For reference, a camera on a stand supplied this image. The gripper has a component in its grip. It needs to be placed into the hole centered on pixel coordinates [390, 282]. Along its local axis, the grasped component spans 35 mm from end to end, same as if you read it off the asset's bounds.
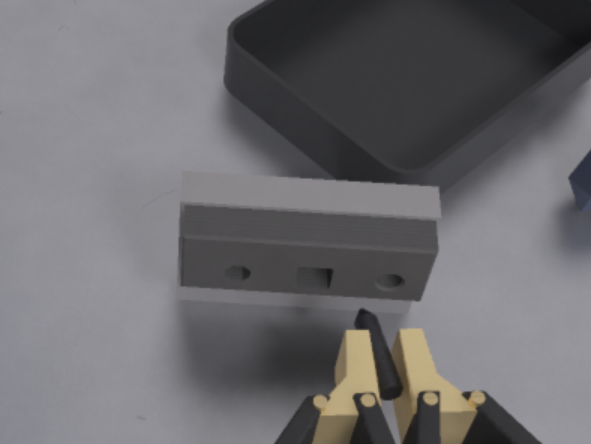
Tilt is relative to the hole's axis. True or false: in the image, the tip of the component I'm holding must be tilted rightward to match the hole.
True

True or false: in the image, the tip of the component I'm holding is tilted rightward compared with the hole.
False

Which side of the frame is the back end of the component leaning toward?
Right

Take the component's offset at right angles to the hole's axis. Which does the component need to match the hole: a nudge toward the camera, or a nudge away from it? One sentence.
It needs a nudge away from the camera.

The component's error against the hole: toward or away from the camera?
Toward

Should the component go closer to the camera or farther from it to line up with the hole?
Farther

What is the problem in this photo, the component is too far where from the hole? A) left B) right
A

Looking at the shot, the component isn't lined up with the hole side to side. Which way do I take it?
Right
